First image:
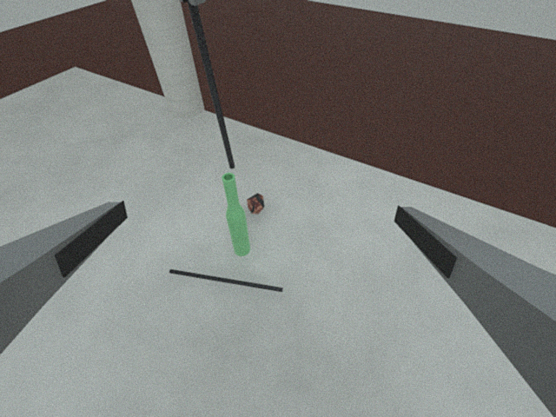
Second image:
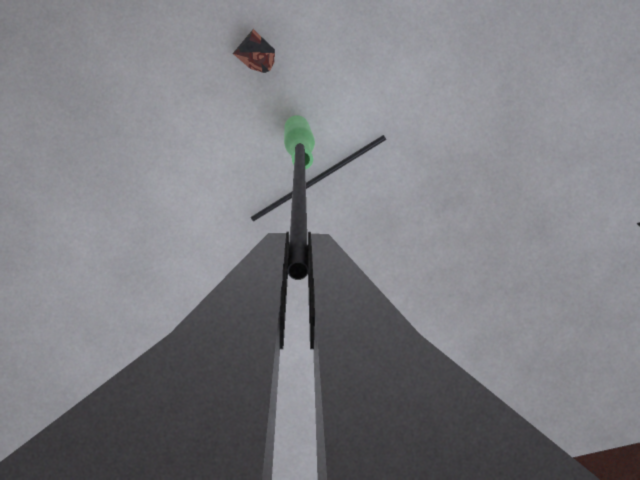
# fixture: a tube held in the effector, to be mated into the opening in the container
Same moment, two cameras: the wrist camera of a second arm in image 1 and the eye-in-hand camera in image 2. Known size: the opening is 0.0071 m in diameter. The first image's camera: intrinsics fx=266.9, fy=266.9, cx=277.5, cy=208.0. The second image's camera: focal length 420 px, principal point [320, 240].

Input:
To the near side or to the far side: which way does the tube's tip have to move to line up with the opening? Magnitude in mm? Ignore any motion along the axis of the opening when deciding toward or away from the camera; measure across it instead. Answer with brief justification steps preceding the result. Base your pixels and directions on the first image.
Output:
Tip at [232, 167], opening at [228, 177]
Gap along the axis ≈ 5.3 mm
Pushed straight in, it lands at [233, 172]
Its miss has a component of 4.2 px to the far side
Scale that way ≈ 0.87 px/mm
Offset = 4.2 / 0.87 = 4.8 mm
So: 4.8 mm to the near side

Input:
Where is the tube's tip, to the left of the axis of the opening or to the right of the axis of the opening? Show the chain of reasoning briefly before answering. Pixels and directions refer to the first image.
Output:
Tip at [232, 167], opening at [228, 177]
Gap along the axis ≈ 5.3 mm
Pushed straight in, it lands at [233, 172]
Its miss has a component of 5.7 px right
Scale that way ≈ 1.28 px/mm
Offset = 5.7 / 1.28 = 4.5 mm
So: right

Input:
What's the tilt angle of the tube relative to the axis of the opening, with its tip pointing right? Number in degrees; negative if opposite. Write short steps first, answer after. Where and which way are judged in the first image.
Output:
Tip at [232, 167]
50 mm back along its center line: [218, 108]
If it were straight, that would be at [222, 108]
The difference has a component of 4.3 px left
At about 1.59 px/mm, that's 4.3 / 1.59 = 2.7 mm
Its tail end leans asin(2.7 / 50) = 3° that way, so its tip points right
So: 3
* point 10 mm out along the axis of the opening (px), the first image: [226, 167]
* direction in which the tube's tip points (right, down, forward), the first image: [0.05, 0.62, 0.78]
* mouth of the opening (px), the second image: [302, 159]
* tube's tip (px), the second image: [299, 147]
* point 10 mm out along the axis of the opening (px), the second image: [303, 163]
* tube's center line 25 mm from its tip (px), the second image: [299, 161]
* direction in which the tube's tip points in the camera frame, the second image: [-0.04, -0.42, 0.91]
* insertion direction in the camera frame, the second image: [-0.07, -0.38, 0.92]
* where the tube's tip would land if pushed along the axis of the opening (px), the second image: [299, 145]
